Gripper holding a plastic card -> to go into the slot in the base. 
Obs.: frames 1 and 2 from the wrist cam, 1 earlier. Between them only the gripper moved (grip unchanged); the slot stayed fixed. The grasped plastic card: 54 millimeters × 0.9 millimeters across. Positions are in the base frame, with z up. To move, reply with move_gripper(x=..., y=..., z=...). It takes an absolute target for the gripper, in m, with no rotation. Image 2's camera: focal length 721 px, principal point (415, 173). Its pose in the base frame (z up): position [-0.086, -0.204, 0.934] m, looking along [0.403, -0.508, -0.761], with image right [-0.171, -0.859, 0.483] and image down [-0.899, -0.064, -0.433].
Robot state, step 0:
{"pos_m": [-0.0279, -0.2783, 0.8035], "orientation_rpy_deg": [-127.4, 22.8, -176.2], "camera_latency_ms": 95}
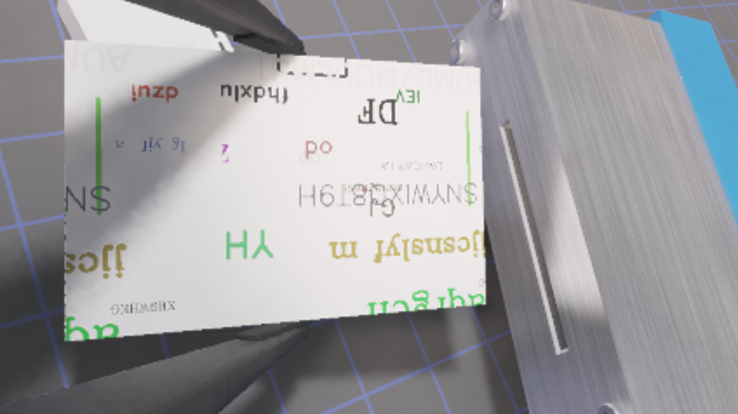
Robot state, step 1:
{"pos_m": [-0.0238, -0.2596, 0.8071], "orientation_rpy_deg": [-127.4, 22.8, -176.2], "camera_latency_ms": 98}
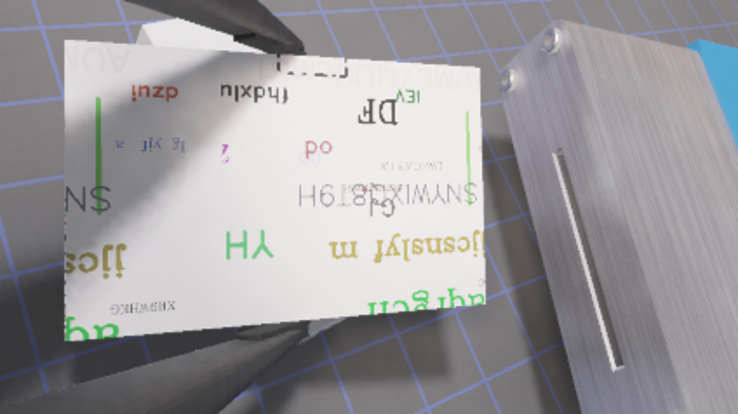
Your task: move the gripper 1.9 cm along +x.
move_gripper(x=-0.0048, y=-0.2596, z=0.8071)
